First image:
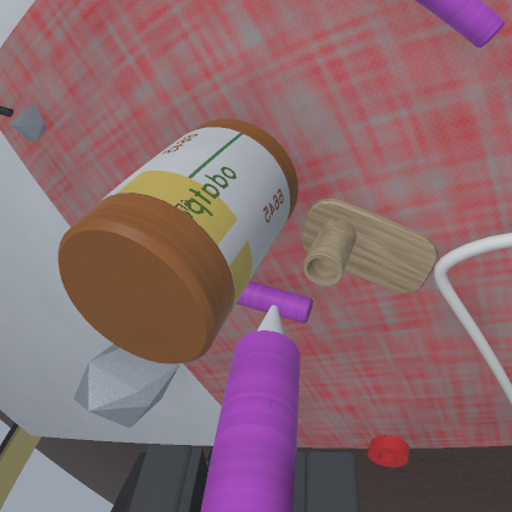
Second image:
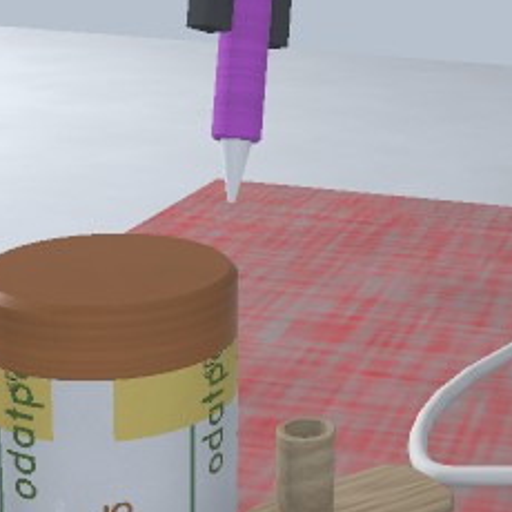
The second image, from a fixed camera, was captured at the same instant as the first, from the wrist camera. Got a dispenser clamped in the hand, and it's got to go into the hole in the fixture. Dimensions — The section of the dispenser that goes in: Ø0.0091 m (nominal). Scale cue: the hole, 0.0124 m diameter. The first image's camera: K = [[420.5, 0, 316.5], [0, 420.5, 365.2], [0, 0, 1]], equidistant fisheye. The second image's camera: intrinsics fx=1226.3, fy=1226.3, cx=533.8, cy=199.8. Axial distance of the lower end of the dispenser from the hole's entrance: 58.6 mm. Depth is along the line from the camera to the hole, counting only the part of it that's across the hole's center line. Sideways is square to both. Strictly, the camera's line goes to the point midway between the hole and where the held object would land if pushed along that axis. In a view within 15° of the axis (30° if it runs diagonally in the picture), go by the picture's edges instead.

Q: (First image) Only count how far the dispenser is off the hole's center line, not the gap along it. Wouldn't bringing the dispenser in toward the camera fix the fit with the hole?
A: No
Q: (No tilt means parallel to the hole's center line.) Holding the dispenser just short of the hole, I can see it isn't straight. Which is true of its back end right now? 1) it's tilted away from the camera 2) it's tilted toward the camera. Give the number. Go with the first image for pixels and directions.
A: 2
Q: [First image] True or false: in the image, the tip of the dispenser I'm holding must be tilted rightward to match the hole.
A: True
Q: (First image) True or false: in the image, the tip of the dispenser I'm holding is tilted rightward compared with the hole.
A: False
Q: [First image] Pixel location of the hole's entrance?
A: (322, 270)
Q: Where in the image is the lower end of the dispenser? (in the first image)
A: (274, 308)
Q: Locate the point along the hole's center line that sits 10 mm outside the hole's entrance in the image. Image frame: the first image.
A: (315, 286)
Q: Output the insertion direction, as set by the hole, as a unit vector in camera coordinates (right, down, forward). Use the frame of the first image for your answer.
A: [0.27, -0.75, 0.60]
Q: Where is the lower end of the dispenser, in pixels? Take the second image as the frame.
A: (231, 202)
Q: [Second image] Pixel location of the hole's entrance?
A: (306, 428)
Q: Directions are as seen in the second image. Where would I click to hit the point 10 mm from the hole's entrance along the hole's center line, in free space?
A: (306, 395)
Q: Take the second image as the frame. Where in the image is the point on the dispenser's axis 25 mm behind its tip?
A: (237, 116)
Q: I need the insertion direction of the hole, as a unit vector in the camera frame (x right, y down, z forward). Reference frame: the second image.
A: [-0.07, 0.97, 0.25]
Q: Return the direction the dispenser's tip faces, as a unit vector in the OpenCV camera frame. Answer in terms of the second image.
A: [-0.06, 1.00, -0.08]
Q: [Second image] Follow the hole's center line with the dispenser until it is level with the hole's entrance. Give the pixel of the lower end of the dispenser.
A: (230, 392)
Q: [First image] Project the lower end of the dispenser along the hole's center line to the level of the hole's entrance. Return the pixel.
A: (332, 197)
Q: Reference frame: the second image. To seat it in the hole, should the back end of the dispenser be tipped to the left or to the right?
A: left
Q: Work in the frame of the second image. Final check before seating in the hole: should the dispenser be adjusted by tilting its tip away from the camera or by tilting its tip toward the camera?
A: It should be adjusted by tilting its tip 18° away from the camera.
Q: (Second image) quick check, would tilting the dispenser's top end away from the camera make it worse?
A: yes
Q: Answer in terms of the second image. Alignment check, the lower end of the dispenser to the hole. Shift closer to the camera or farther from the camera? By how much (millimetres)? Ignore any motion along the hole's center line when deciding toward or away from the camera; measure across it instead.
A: 26.1 mm closer
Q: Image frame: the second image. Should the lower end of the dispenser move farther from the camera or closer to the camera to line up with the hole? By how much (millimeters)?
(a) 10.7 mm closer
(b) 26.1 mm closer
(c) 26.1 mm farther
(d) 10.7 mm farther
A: b
